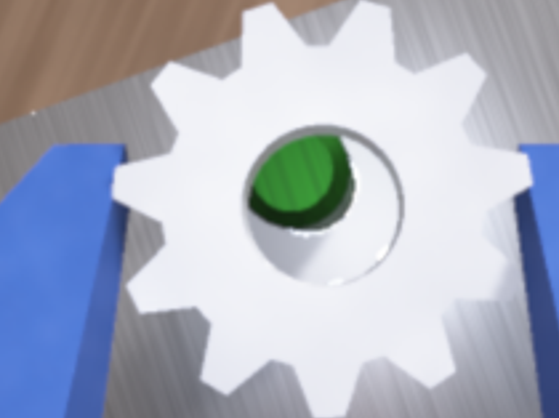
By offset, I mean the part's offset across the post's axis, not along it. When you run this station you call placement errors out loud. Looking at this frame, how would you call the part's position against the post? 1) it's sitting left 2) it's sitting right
2
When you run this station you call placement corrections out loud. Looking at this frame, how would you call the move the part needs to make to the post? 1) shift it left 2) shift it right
1
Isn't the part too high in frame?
No
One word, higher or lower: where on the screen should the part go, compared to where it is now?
higher
